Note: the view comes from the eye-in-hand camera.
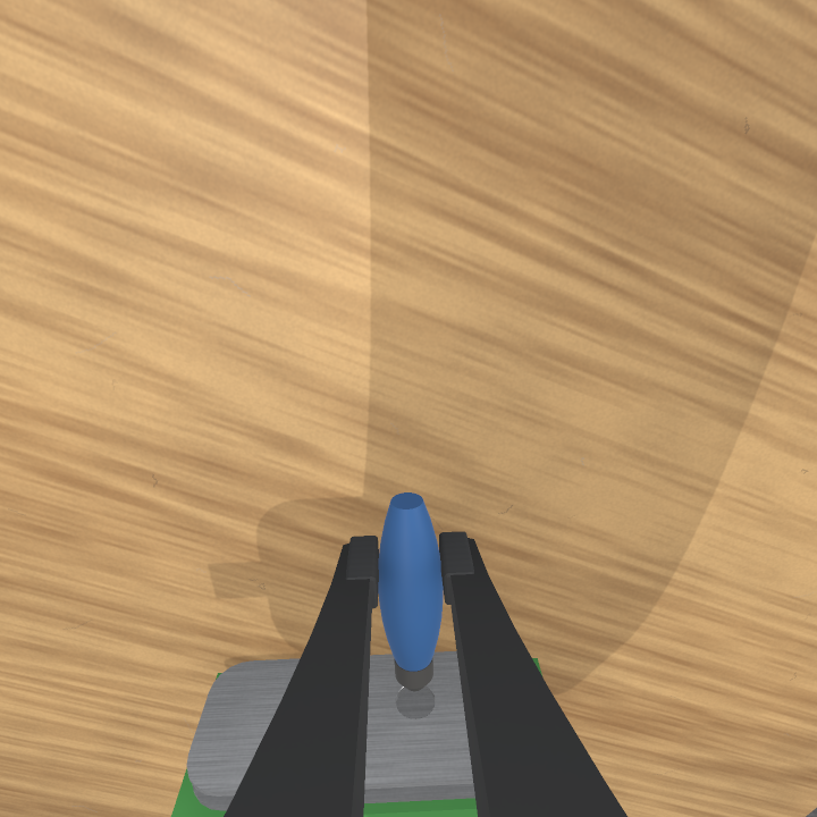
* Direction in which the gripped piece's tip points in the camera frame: [0.04, 0.93, 0.36]

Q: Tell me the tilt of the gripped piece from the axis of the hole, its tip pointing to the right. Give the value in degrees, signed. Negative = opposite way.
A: 0
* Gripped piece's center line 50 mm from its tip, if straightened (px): (407, 514)
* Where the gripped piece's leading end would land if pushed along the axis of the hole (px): (415, 699)
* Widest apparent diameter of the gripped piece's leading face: 20 px
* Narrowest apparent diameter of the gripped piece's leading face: 17 px
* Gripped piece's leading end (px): (414, 682)
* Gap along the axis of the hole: 6.2 mm
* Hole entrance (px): (415, 700)

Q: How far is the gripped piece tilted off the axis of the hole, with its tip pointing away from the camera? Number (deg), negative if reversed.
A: -5

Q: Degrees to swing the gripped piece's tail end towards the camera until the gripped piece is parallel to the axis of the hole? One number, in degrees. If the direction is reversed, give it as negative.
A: 5
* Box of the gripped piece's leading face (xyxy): [404, 674, 424, 691]
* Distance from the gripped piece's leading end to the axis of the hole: 0.1 mm
